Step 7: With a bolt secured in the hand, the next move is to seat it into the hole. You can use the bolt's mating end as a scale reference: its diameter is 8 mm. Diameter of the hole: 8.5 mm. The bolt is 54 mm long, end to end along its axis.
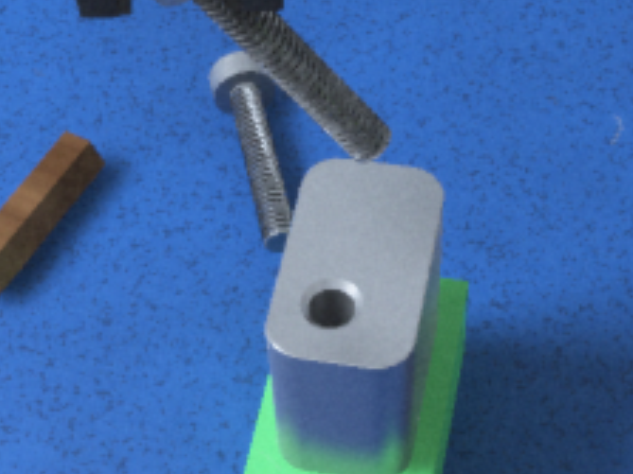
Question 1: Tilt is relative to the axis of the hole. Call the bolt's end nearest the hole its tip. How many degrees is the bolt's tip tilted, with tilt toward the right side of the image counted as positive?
35°
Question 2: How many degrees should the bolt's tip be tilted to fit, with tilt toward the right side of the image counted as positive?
-35°
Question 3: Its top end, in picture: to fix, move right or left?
right
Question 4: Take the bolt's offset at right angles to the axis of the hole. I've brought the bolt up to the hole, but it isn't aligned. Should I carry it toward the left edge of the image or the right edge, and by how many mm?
The left edge, 8 mm
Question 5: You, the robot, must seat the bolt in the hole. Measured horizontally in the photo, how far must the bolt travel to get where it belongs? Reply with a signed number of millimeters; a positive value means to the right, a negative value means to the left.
-8 mm
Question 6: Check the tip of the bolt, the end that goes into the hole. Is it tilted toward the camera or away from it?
Toward the camera
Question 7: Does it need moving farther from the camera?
No.
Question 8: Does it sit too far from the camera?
Yes.
